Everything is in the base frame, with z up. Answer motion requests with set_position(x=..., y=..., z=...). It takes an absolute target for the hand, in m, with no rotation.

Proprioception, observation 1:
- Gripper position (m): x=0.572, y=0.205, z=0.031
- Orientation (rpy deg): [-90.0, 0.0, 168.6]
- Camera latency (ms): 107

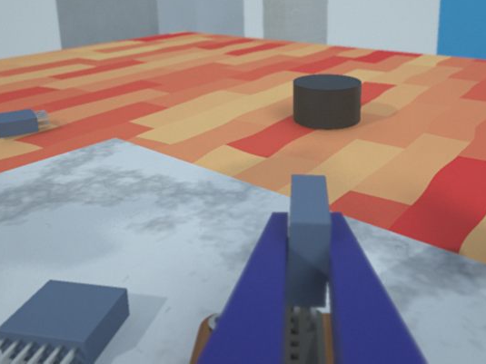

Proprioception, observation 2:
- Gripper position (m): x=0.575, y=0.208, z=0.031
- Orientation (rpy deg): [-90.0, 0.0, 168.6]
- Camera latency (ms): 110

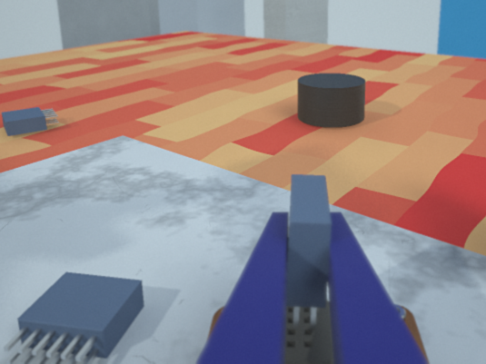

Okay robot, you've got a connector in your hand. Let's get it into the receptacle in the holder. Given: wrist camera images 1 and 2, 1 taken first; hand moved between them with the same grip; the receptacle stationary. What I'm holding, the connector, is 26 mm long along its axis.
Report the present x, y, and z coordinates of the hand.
x=0.575, y=0.208, z=0.031

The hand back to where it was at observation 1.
set_position(x=0.572, y=0.205, z=0.031)
